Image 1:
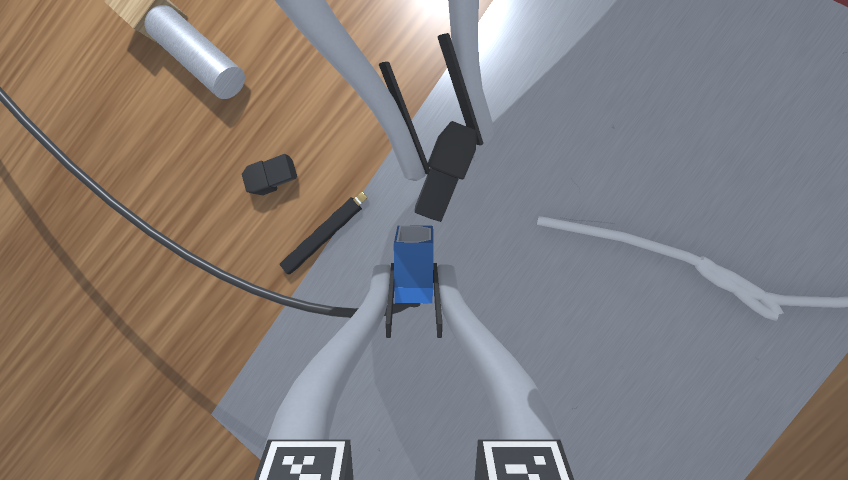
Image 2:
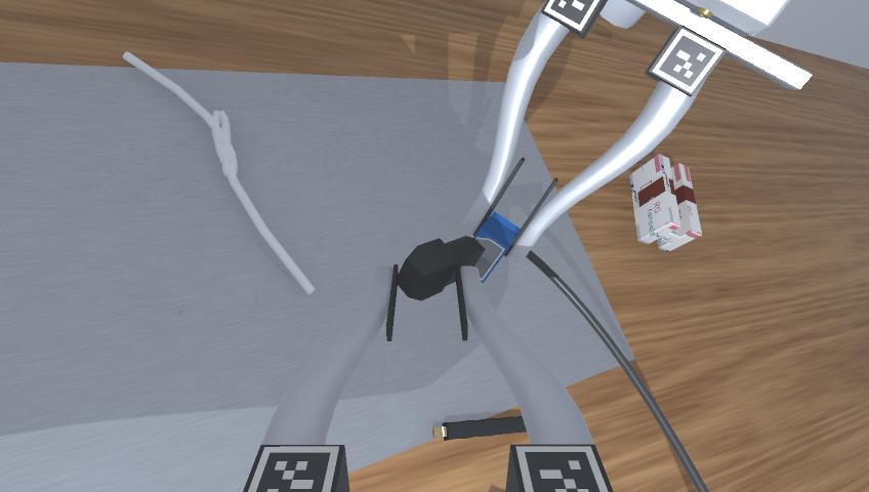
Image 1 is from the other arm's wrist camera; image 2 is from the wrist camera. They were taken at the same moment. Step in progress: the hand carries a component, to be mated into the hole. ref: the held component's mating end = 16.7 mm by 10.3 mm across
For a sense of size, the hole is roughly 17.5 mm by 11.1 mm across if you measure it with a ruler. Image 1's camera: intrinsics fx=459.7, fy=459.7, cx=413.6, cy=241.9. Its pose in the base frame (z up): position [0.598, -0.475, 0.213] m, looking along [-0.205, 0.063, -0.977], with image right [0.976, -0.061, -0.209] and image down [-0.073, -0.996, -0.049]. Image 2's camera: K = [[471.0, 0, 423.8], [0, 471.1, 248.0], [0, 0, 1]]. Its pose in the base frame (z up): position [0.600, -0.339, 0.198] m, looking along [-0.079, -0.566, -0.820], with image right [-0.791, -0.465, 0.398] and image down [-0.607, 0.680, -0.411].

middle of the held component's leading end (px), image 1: (427, 214)
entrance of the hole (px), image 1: (414, 233)
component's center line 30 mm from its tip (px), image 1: (458, 136)
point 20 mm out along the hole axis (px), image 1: (414, 181)
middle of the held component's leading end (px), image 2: (468, 254)
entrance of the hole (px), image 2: (481, 256)
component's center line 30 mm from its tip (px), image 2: (415, 275)
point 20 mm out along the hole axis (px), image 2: (466, 277)
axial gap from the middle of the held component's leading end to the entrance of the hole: 8.2 mm
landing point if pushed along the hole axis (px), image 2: (474, 246)
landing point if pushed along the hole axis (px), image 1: (427, 235)
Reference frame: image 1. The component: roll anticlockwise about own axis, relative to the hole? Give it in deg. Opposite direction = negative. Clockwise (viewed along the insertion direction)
-0.7
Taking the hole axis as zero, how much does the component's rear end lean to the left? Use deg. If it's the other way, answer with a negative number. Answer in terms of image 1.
-21.0
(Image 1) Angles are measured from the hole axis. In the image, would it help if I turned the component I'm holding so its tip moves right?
Yes
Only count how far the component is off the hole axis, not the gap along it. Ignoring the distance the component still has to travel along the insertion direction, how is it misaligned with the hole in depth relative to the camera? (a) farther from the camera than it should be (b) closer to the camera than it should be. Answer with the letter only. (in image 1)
b
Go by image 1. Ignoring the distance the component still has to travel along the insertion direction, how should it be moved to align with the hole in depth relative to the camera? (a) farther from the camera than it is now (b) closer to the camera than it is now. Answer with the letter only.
a
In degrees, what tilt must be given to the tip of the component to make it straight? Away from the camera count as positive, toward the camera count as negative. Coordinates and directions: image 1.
+8.9°
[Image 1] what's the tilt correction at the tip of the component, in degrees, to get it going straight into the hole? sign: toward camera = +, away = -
-8.9°
